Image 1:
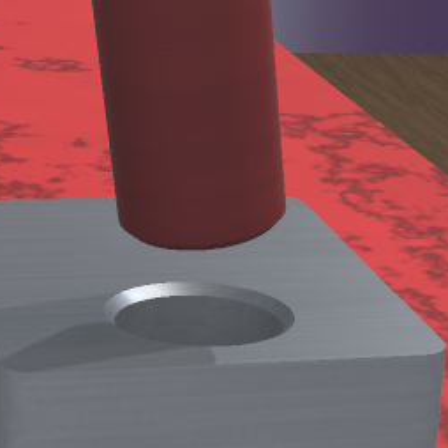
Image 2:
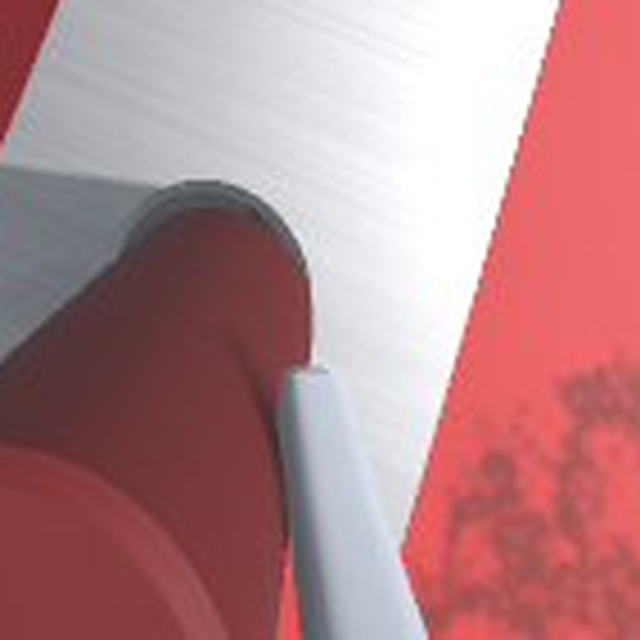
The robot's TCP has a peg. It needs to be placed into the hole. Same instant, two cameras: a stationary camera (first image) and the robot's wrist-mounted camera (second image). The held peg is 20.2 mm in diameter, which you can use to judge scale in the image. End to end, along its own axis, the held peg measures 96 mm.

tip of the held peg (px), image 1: (203,220)
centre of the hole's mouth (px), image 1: (199,312)
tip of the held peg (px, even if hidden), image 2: (213,314)
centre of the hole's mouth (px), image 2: (205,295)
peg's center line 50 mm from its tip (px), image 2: (147,441)
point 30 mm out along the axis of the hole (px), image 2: (229,348)
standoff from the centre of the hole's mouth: 11.7 mm
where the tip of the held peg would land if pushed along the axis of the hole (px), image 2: (205,295)
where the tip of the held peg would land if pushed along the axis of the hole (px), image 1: (199,312)
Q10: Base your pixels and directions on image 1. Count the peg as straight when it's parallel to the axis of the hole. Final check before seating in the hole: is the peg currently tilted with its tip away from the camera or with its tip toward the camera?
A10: It is tilted with its tip 6° away from the camera.
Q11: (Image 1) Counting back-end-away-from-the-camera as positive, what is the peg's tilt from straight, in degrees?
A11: -6 degrees
